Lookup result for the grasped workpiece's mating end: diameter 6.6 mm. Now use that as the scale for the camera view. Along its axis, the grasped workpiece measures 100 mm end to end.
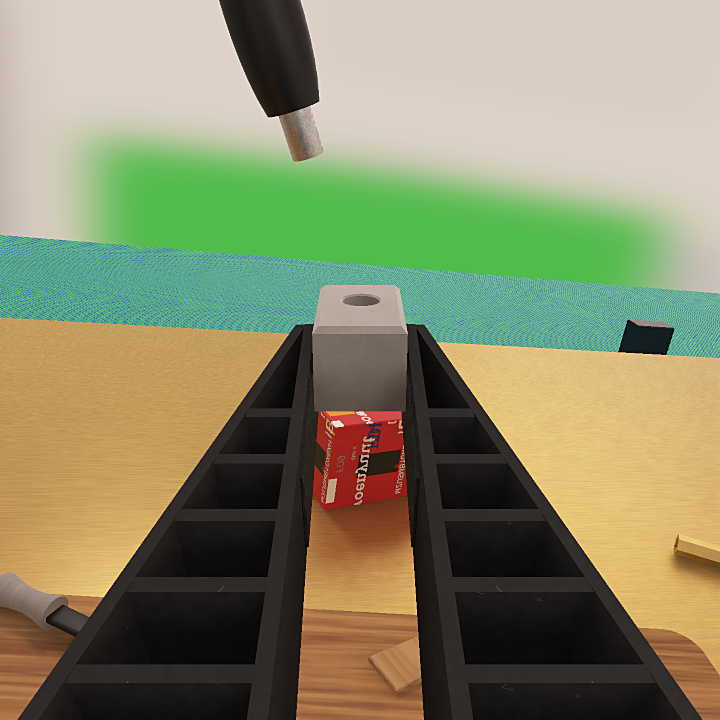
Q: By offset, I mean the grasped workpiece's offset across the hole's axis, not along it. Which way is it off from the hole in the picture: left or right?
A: Left
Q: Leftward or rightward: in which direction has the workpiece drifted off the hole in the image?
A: Leftward
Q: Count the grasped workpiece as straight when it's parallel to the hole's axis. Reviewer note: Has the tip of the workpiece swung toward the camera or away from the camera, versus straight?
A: The tip has swung 4° away from the camera.
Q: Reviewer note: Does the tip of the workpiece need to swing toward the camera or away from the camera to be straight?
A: The tip needs to swing 4° toward the camera.
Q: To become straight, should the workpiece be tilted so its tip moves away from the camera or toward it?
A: It should be tilted so its tip moves toward the camera.
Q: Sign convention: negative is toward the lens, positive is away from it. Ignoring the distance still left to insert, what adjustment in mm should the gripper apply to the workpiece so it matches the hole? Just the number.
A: -15
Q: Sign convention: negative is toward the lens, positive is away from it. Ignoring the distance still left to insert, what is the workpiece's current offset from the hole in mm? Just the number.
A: 15
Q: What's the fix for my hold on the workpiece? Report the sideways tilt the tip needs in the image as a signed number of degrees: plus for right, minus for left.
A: -16°
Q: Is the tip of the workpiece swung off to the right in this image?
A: Yes.
